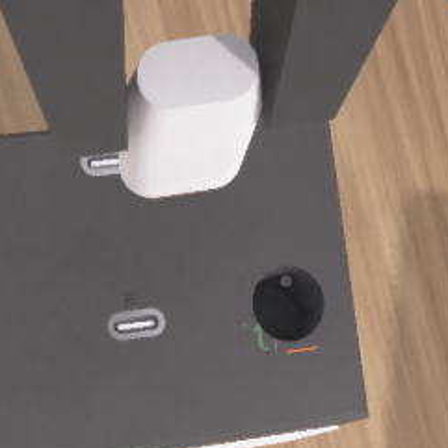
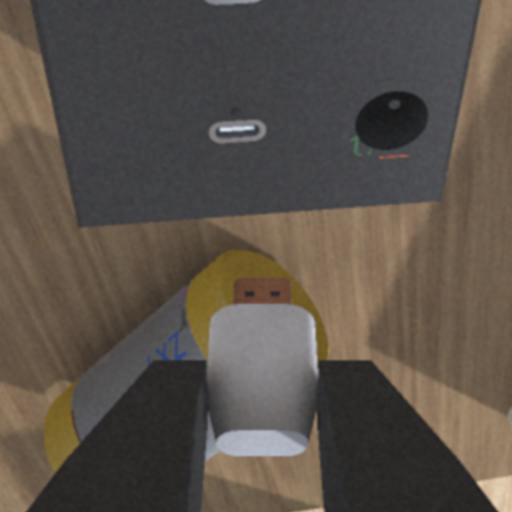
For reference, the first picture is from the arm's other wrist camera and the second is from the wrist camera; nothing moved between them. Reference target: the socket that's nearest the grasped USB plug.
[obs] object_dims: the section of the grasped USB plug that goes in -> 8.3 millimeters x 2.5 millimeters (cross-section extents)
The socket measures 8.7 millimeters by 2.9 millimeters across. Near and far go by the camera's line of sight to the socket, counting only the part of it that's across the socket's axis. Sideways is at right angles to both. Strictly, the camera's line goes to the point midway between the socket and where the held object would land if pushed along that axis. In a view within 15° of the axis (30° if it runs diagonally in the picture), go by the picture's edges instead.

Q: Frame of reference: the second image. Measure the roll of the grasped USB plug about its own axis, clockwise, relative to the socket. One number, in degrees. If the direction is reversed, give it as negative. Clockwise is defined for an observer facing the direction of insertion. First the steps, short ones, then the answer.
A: Across its tip, its midline runs from (234, 282) to (290, 282)
Matched to the socket, that would run from (234, 282) to (290, 282)
So it's rolled about 0°
Final answer: 0
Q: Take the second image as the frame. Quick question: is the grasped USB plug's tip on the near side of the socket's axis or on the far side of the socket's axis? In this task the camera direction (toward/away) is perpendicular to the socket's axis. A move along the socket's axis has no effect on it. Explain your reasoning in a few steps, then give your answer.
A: The second image: tip at (262, 282), socket at (237, 131)
The first image: tip at (174, 186), socket at (136, 324)
Let g be the gap along the axis, d the offset away from the second image's camera, and s the offset to the right in the second image
s ≈ 0.7 mm
In the second image it looks 22.1 mm out along the axis: 0.62 g + 0.78 d = 22.1
In the first image it looks 17.0 mm out along the axis: 0.27 g - 0.7 d + 0.67 s = 17.0
Solving: g = 44.0 mm, d = -6.6 mm
Final answer: Near side
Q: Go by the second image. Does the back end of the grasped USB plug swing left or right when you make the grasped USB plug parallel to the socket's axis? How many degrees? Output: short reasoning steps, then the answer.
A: Tip at (262, 282)
20 mm back along its center line: (262, 401)
If it were straight, that would be at (278, 400)
The difference has a component of 16.5 px left
At about 7.87 px/mm, that's 16.5 / 7.87 = 2.1 mm
Its back end leans asin(2.1 / 20) = 6° that way, so its tip points right
Final answer: 6° right
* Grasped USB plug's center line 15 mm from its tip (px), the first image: (186, 128)
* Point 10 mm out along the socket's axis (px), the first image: (144, 310)
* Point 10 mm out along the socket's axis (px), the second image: (242, 165)
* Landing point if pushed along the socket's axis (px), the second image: (237, 101)
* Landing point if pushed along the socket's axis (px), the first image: (130, 286)
